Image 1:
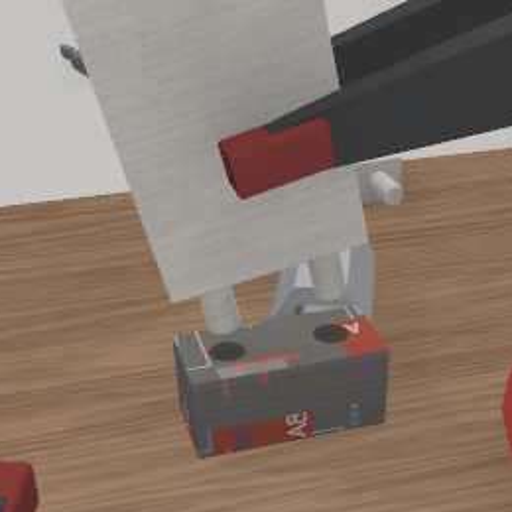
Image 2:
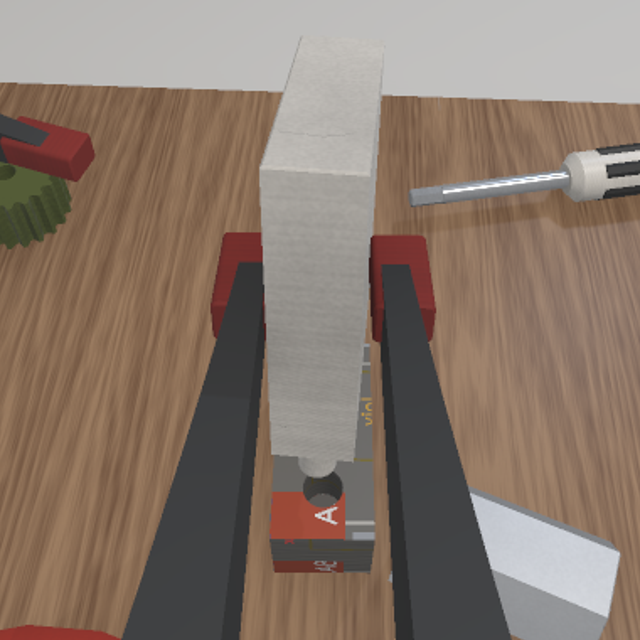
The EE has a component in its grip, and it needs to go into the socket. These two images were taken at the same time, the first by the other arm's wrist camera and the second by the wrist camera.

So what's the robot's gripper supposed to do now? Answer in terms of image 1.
Swing the component's top 12° to the right and 3° further from the camera, pivoting on its bottom. Roll it 5° anticlockwise, as seen from its top. Then slide it straight in.
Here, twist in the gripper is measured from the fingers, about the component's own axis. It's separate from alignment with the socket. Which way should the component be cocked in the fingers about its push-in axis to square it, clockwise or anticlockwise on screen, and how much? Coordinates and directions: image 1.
anticlockwise, 5°
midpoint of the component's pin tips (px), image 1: [279, 310]
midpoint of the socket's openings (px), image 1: [279, 342]
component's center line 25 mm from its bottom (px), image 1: [252, 213]
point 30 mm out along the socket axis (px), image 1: [277, 224]
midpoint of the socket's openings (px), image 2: [323, 432]
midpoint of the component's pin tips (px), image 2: [324, 414]
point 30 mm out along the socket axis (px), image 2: [323, 363]
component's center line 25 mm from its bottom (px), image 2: [325, 331]
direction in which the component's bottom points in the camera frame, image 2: [-0.02, 0.79, 0.61]
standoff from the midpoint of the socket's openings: 8.7 mm
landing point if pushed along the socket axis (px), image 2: [324, 433]
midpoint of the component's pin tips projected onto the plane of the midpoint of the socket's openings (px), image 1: [279, 342]
